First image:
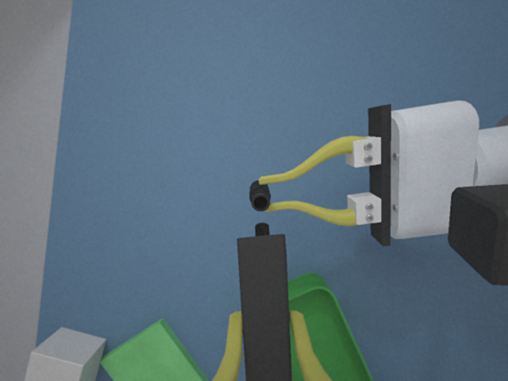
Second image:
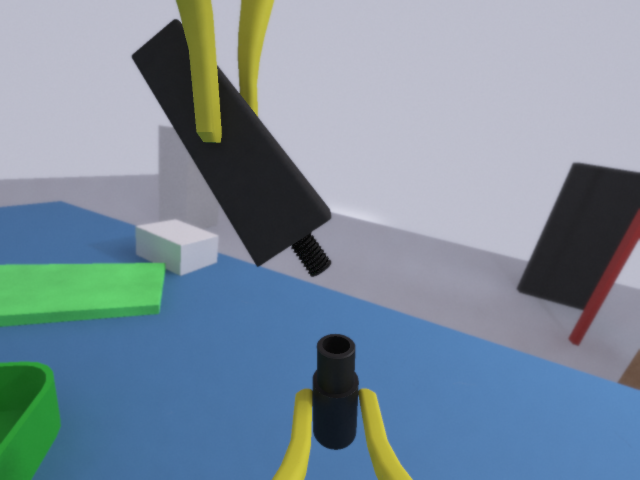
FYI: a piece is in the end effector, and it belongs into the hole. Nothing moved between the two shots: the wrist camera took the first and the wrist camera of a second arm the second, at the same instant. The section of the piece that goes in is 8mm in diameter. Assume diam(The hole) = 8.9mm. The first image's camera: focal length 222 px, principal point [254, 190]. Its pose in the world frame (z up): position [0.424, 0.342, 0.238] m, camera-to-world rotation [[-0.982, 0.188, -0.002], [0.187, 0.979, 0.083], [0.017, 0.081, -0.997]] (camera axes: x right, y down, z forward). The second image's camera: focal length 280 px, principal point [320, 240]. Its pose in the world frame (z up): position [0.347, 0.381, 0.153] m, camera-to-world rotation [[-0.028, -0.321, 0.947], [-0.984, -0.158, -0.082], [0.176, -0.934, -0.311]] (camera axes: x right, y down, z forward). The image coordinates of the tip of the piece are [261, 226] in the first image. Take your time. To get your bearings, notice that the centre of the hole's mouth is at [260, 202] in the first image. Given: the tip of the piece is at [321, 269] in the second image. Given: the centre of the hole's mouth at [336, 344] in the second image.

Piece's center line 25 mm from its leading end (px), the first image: [264, 271]
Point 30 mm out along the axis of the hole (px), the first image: [262, 220]
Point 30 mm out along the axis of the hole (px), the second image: [337, 256]
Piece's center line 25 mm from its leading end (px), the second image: [272, 199]
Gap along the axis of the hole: 25.5 mm
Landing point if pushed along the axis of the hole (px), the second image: [321, 342]
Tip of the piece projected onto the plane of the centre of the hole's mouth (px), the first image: [260, 209]
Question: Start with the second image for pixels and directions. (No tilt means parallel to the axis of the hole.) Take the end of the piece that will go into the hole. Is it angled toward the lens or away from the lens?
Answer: Toward the lens
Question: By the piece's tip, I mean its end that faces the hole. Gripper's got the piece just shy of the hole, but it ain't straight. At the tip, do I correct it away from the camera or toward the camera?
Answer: Away
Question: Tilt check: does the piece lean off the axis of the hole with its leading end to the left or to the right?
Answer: Right
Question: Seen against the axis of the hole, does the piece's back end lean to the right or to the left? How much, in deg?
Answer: 34° left
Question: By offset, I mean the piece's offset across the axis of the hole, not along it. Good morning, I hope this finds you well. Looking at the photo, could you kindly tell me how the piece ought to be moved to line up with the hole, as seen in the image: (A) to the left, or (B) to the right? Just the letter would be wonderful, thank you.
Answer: B
